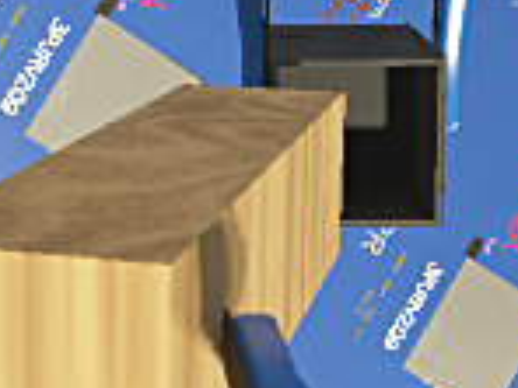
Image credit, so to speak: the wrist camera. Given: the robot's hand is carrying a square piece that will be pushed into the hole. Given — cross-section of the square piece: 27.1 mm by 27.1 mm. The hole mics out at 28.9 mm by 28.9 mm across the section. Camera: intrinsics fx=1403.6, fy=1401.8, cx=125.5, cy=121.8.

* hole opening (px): [356, 143]
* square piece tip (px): [260, 168]
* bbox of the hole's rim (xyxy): [277, 65, 438, 220]
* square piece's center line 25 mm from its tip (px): [228, 199]
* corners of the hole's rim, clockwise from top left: [277, 66], [438, 65], [435, 220], [277, 220]
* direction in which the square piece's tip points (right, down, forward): [0.28, -0.15, 0.95]
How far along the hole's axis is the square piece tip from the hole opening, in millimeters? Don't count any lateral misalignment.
Can't tell exactly when looking along the axis: probably 16 to 43 mm. A side view would settle it.
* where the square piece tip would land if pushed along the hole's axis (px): [260, 141]
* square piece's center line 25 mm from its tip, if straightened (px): [260, 201]
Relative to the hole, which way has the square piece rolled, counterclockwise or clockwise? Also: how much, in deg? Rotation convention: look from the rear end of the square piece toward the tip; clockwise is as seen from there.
2 degrees clockwise
